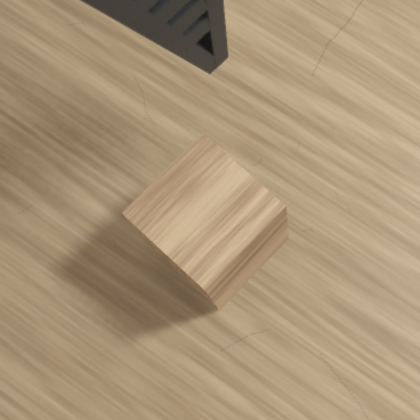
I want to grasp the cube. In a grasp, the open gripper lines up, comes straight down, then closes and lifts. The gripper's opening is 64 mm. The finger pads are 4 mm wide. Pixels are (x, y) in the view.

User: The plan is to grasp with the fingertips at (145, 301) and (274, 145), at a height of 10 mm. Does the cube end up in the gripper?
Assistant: Yes
